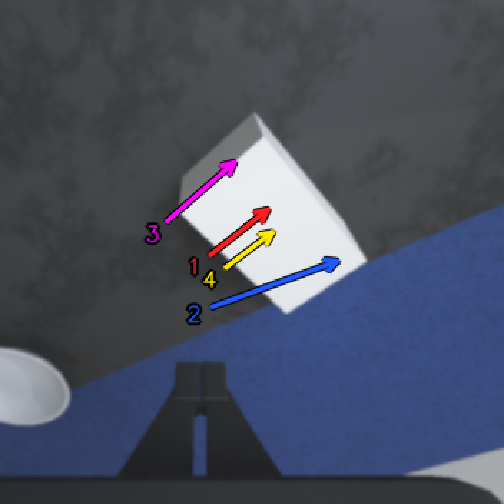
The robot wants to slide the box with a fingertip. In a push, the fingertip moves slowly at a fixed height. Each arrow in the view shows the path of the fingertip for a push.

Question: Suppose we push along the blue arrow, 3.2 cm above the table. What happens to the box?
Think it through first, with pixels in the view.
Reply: The push goes from (212, 306) to (337, 261).
In the view, it goes mostly right.
The center of mass is at (270, 217). Projected to the push's height, it's at (273, 224).
The push's line passes below the center of mass.
Pushing right, below the center of mass, turns it counterclockwise.
Answer: It slides, and turns counterclockwise by about 40° (seen from above).
